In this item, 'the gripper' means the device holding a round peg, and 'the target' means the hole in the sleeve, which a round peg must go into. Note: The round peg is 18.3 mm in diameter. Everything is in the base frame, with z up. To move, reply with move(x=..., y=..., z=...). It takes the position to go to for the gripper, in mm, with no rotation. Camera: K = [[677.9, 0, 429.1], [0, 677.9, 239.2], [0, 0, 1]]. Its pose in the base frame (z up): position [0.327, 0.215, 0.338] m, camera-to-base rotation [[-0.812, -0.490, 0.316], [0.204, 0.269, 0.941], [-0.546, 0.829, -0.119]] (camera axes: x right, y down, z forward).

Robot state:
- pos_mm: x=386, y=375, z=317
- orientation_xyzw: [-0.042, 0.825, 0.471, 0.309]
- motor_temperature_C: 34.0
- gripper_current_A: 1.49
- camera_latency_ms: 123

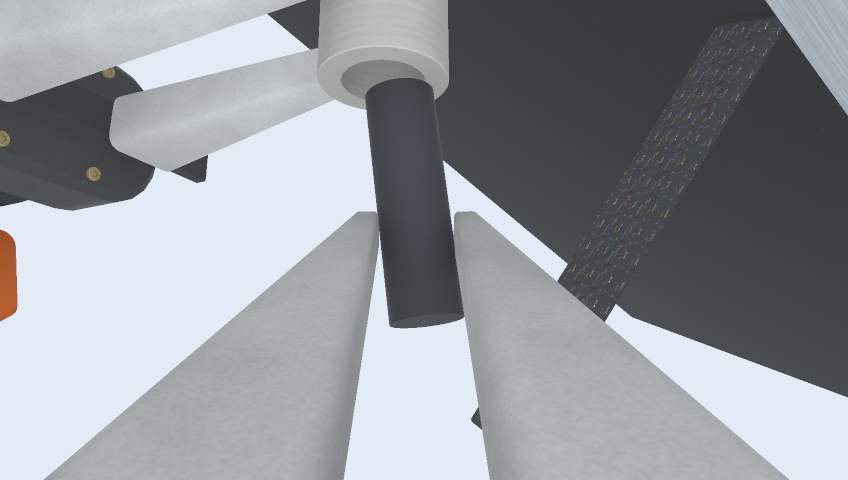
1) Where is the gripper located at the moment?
x=386, y=375, z=317
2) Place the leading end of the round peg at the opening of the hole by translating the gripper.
move(x=389, y=369, z=318)
